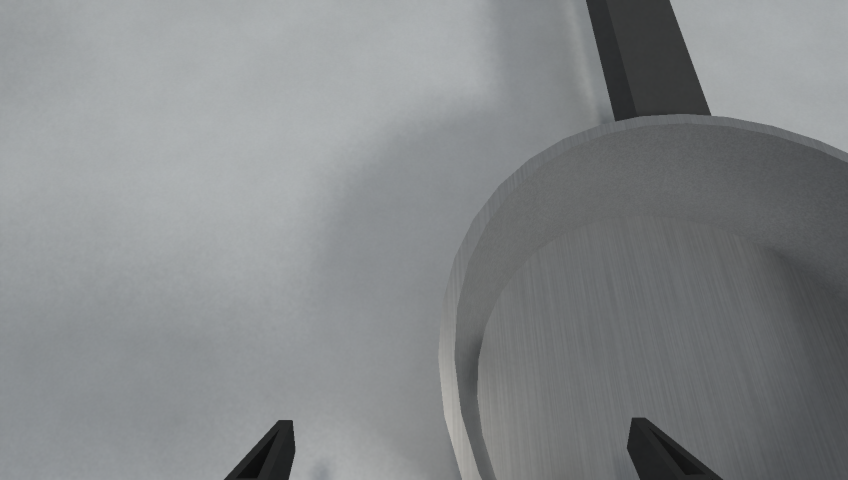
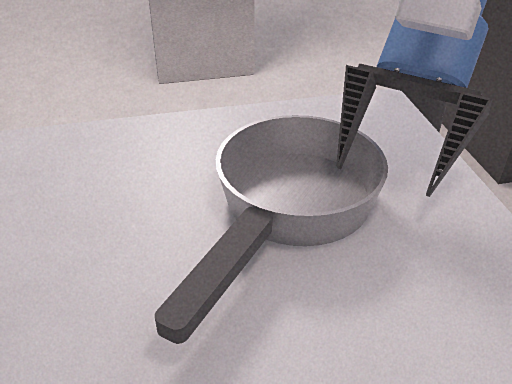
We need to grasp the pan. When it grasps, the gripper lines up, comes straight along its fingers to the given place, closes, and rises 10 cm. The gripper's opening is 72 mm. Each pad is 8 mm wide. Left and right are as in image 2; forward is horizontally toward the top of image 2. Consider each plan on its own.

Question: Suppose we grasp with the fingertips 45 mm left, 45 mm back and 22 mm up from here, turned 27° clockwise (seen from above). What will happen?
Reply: The fingers miss it, and close on air.

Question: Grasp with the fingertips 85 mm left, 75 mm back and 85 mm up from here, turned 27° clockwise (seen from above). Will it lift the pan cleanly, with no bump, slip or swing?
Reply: No

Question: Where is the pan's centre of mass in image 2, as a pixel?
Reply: (294, 189)
